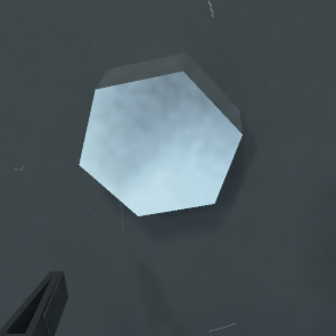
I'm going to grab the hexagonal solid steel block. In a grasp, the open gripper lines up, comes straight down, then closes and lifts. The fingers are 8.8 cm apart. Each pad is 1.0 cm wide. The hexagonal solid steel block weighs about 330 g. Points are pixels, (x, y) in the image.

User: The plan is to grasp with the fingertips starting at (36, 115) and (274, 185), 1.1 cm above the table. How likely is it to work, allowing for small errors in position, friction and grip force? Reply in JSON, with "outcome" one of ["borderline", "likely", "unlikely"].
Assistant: {"outcome": "likely"}
